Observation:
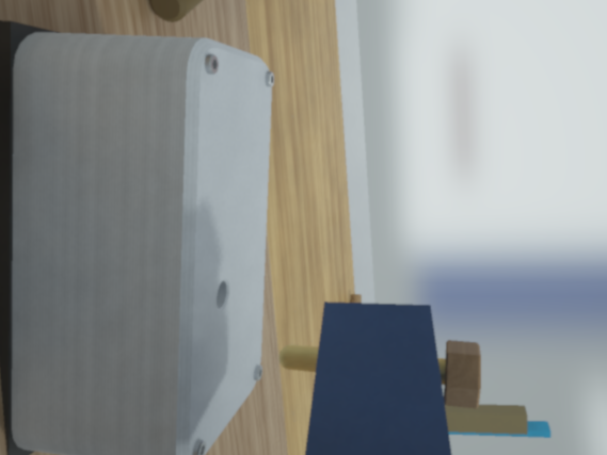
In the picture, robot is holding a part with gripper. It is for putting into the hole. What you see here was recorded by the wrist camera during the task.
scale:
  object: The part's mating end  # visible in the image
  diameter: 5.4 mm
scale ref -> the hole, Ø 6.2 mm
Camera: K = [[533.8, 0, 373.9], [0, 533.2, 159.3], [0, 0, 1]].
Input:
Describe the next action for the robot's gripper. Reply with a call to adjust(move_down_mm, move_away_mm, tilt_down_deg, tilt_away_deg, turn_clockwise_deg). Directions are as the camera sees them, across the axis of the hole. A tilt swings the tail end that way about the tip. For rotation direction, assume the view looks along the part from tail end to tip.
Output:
adjust(-11.8, -7.7, 1, 1, 0)

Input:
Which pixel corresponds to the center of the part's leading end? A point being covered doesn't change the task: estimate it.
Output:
(279, 355)

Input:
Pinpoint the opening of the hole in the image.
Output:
(223, 294)

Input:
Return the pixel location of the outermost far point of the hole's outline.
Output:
(228, 295)

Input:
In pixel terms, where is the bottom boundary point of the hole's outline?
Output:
(220, 308)

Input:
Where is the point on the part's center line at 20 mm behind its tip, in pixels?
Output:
(365, 364)

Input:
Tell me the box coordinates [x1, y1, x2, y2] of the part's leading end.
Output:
[277, 350, 281, 361]

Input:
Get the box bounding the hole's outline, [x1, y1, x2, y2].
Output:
[217, 280, 228, 308]

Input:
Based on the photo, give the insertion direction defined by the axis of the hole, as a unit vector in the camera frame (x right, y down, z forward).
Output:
[-0.99, -0.06, 0.13]

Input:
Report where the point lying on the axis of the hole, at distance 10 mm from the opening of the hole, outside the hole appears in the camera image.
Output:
(266, 299)

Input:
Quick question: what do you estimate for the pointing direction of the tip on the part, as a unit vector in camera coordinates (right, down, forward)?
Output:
[-0.99, -0.04, 0.14]

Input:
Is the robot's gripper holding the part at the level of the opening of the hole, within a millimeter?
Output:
no

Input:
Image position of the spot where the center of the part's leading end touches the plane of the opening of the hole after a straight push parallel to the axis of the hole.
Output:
(225, 349)

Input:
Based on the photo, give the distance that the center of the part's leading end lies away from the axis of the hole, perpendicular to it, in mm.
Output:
14.1
